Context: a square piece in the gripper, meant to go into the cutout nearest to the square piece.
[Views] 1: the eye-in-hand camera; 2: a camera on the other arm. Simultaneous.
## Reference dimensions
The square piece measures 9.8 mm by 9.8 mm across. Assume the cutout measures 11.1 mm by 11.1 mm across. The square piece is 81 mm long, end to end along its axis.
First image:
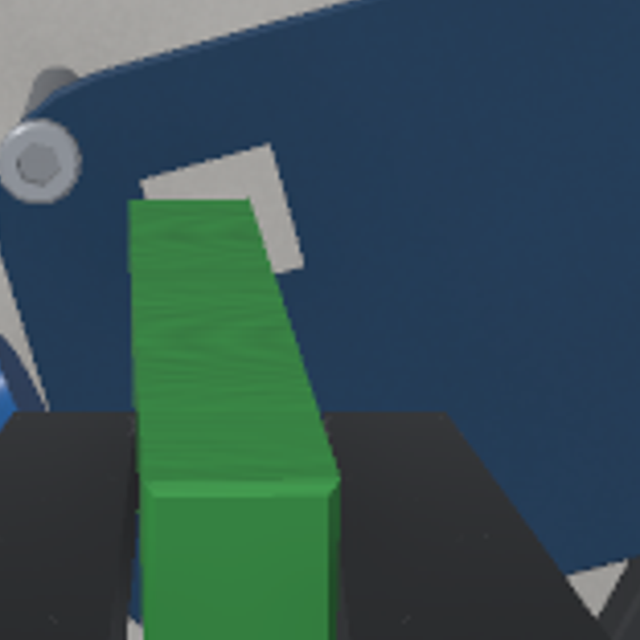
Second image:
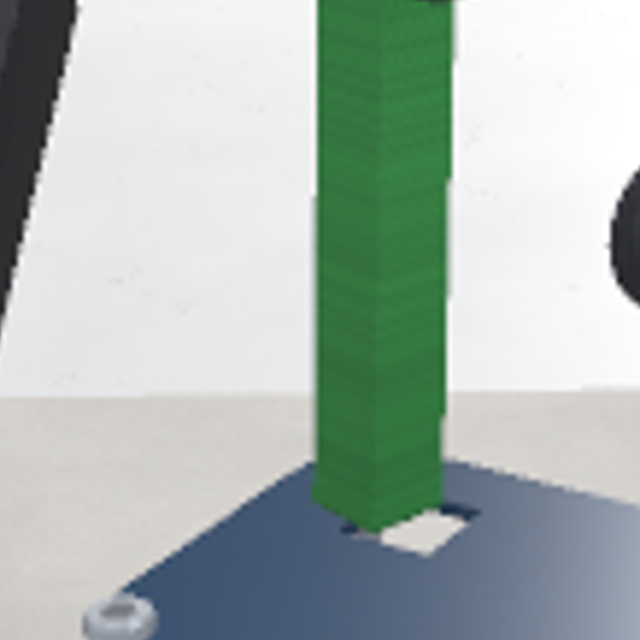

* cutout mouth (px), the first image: (223, 225)
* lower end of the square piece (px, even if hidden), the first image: (189, 256)
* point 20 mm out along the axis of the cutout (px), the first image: (228, 284)
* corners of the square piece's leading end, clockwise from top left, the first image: (137, 206), (241, 205), (241, 306), (138, 307)
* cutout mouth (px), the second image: (410, 520)
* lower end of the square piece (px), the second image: (377, 508)
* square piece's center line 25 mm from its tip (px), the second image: (381, 286)
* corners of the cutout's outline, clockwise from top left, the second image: (338, 530), (395, 488), (482, 510), (427, 555)
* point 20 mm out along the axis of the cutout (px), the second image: (407, 344)
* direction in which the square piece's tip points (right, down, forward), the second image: [-0.03, 0.97, 0.24]
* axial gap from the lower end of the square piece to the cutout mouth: 1 mm
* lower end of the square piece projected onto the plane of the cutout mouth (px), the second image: (377, 519)
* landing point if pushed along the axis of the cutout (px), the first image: (189, 252)
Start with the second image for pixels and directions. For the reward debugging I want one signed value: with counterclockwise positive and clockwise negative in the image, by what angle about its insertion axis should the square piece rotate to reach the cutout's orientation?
16°
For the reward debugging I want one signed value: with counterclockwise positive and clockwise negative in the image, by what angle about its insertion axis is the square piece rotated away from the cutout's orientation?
-16°
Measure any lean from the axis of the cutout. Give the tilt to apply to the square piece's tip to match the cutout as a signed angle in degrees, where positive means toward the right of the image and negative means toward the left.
+2°
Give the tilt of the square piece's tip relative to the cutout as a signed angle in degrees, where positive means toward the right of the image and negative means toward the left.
-2°
